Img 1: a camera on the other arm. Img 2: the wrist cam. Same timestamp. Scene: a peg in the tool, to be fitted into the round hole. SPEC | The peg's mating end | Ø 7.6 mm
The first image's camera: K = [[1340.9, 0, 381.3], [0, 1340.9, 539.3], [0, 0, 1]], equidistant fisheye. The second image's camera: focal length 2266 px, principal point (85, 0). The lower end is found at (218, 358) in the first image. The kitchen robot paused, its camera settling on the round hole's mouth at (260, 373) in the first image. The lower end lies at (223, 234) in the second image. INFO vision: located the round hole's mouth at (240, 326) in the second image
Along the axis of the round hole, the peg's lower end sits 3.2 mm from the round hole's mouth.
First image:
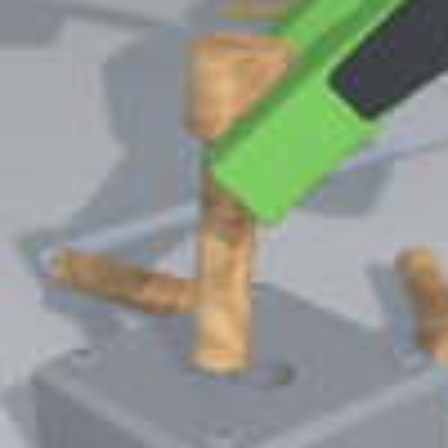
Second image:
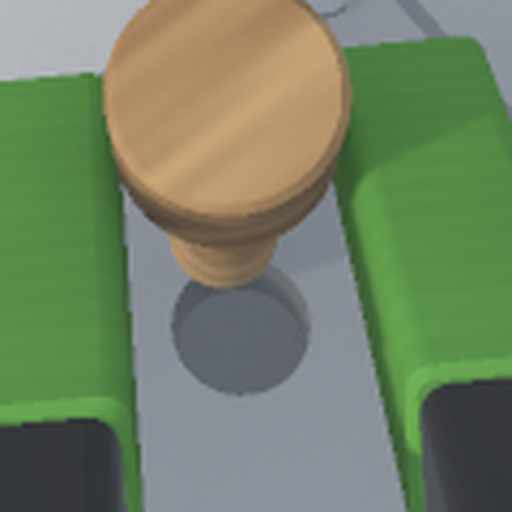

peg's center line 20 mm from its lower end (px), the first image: (227, 220)
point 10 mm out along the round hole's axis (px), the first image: (260, 307)
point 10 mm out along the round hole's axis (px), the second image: (241, 294)
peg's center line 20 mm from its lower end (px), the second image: (224, 179)
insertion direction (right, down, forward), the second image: [0.06, 0.34, 0.94]
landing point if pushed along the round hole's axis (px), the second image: (223, 245)
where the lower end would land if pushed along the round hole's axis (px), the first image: (218, 379)
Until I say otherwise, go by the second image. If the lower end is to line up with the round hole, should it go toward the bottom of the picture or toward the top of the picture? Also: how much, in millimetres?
5.9 mm down
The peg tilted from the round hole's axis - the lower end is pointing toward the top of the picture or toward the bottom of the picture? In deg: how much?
5° up
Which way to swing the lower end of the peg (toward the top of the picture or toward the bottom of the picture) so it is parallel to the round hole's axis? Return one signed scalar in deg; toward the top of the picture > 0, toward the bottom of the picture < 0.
-5
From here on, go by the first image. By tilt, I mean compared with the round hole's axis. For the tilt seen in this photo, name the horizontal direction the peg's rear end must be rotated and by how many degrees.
Left, 5°
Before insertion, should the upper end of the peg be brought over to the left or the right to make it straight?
left
